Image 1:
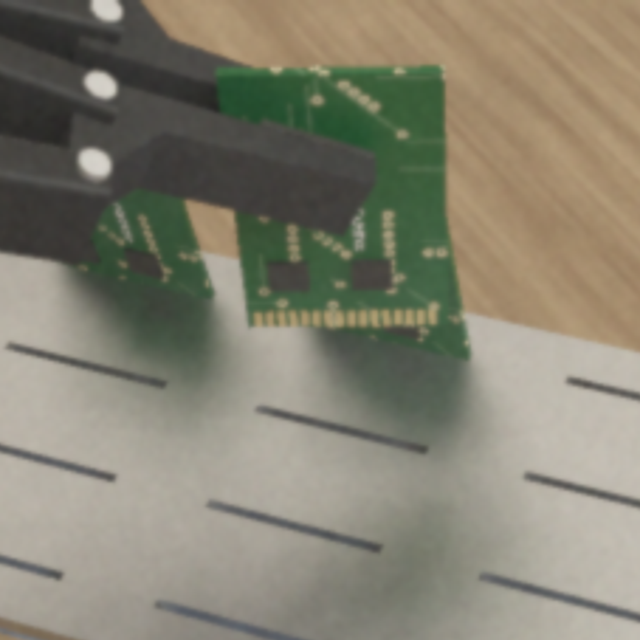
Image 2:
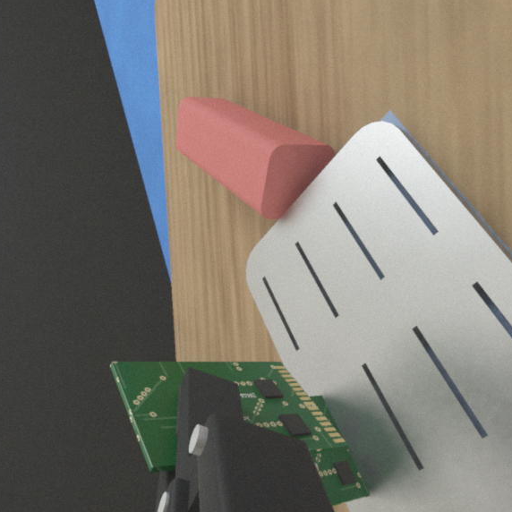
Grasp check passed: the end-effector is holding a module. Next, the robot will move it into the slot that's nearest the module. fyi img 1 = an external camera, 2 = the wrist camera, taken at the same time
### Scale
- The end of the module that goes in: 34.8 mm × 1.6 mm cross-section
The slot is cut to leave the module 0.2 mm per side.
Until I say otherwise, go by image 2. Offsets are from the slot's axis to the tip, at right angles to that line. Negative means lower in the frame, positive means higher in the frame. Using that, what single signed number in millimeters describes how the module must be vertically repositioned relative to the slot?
-5.9 mm
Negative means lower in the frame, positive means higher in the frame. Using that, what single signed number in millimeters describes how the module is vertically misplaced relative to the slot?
+5.9 mm
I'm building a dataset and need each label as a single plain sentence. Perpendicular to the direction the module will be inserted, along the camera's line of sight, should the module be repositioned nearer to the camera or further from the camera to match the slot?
It should be repositioned nearer to the camera.
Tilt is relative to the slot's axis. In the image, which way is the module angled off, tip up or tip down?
Tip down
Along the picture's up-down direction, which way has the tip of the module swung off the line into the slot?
Downward
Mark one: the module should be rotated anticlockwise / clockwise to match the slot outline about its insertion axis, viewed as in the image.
clockwise
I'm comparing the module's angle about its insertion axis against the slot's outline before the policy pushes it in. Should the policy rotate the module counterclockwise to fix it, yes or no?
No.
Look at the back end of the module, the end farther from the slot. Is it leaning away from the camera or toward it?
Away
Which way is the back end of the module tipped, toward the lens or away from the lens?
Away from the lens
